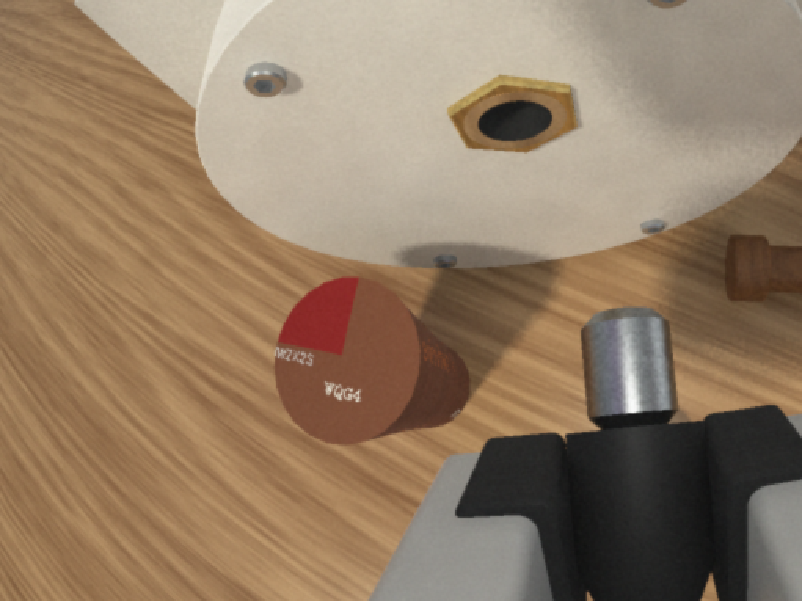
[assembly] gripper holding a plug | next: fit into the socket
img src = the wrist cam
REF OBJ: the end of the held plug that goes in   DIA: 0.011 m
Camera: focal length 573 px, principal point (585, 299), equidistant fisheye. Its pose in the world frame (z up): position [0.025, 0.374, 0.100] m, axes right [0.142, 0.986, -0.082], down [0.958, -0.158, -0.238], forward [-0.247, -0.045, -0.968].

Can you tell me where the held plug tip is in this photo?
(623, 314)
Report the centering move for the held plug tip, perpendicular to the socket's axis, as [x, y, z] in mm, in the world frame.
[0.0, -11.3, -5.6]
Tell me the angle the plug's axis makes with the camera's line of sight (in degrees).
78°
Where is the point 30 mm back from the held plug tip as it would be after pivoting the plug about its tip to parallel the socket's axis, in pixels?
(660, 556)
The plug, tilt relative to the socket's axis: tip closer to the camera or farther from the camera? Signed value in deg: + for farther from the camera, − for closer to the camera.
0
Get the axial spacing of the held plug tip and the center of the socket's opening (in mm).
33.6 mm
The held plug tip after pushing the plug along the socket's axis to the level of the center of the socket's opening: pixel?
(584, 88)
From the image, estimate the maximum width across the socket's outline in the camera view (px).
75 px
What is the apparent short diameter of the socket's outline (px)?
40 px
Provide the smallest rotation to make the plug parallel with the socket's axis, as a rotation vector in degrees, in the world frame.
[0, 0, 3]
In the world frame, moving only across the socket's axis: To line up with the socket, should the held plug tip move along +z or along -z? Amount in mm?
-z, 5.6 mm
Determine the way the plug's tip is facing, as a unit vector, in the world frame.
[-1.00, 0.06, 0.00]
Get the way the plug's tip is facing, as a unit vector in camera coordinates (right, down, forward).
[-0.08, -0.97, 0.24]
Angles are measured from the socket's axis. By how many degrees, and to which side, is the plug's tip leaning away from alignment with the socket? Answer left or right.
3 degrees, right
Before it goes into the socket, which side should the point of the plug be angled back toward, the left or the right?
It should be angled back toward the left.
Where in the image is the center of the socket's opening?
(515, 121)
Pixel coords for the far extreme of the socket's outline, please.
(519, 140)
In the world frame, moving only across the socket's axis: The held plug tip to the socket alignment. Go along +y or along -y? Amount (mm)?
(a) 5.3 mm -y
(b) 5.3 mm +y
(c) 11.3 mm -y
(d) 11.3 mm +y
c
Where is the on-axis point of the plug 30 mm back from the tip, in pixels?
(645, 558)
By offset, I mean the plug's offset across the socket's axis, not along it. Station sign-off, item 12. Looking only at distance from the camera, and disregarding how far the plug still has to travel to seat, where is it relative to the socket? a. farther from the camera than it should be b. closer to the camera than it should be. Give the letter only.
b
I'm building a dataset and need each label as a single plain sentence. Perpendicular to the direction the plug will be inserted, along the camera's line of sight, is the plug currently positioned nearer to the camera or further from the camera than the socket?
It is positioned nearer to the camera.
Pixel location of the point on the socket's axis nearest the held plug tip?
(540, 336)
